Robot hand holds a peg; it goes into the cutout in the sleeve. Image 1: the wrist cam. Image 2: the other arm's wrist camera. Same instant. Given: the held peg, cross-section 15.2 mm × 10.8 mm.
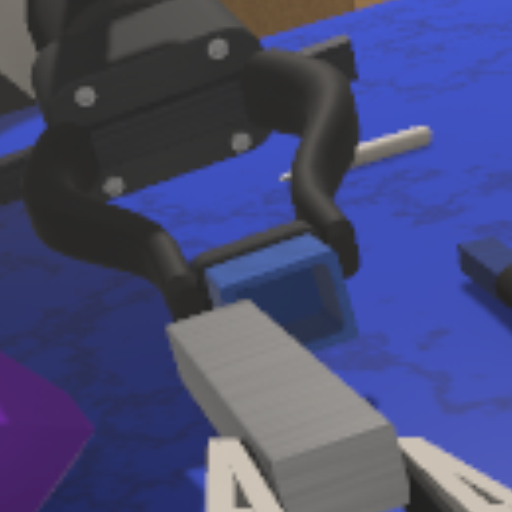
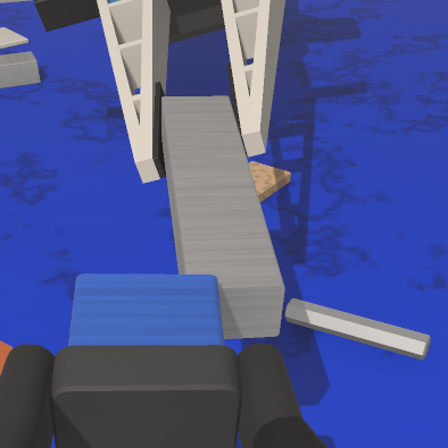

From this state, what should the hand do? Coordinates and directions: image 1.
Swing the peg's tail end 3 degrees left, pivoting on its tip. Shift the peg 12.9 mm right and 4.7 mm up in the image. Then slide it straight in.
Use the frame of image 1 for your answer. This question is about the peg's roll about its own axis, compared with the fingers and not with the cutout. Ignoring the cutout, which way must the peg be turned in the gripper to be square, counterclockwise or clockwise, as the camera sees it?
It must be turned clockwise in the gripper.
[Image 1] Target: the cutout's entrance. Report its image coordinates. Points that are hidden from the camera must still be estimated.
[289, 312]
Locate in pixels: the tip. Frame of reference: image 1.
[215, 340]
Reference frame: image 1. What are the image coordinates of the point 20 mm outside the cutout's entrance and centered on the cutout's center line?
[320, 342]
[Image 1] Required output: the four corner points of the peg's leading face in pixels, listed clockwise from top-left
[164, 325], [248, 297], [264, 355], [182, 382]
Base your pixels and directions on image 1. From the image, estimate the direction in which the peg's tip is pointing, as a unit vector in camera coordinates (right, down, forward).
[-0.08, -0.26, 0.96]
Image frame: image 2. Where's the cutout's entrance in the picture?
[147, 315]
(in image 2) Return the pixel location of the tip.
[235, 313]
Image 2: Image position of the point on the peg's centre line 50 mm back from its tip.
[202, 156]
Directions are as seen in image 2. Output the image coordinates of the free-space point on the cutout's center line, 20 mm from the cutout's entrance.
[147, 239]
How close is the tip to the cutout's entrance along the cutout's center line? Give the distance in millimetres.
0.6 mm
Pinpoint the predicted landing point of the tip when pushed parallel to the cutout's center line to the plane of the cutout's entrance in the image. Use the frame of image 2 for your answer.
[235, 316]
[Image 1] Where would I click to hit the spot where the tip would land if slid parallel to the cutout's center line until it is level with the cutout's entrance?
[214, 339]
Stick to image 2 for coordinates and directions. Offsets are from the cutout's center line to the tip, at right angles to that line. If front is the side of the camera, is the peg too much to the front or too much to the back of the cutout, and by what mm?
Too much to the back, 1.4 mm.
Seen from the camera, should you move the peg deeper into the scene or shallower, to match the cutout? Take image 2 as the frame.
Shallower
